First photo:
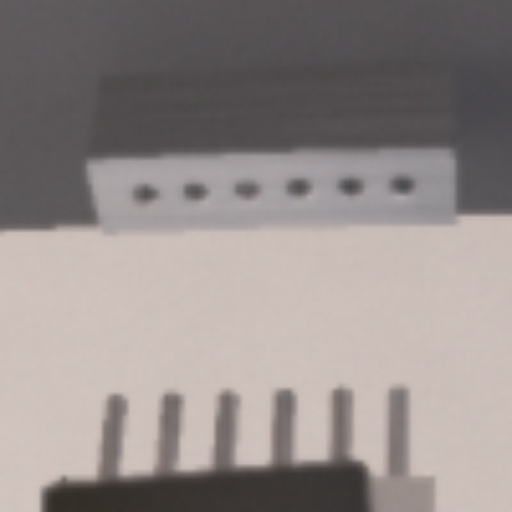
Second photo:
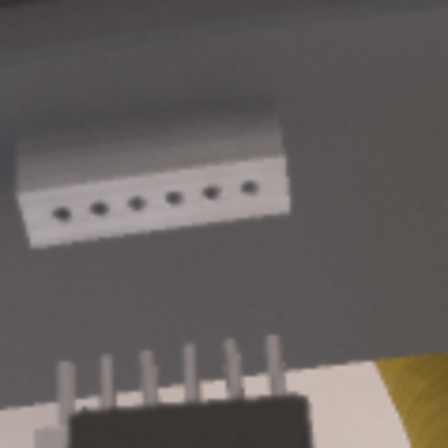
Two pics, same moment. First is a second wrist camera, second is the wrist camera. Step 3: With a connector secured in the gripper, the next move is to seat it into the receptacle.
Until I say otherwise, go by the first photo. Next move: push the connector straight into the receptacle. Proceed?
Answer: Yes. It's lined up and straight, so slide it straight in.
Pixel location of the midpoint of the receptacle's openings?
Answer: [273, 191]
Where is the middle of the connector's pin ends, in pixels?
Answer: [256, 396]
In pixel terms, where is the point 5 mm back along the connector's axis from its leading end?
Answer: [252, 459]
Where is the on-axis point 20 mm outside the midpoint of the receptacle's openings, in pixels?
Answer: [256, 417]
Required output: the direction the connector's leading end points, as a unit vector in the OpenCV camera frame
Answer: [0.07, -0.84, 0.54]
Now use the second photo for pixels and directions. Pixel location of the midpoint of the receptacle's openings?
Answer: [155, 202]
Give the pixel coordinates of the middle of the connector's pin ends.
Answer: [168, 352]
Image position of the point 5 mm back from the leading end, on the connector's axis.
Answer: [171, 398]
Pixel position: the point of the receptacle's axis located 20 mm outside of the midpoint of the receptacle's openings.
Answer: [168, 365]
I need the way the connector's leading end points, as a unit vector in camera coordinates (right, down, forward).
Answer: [-0.06, -0.83, 0.56]
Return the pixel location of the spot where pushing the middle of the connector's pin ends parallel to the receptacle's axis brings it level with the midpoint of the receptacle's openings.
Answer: [156, 203]
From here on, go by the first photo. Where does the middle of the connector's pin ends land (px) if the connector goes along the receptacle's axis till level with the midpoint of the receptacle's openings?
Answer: [272, 190]
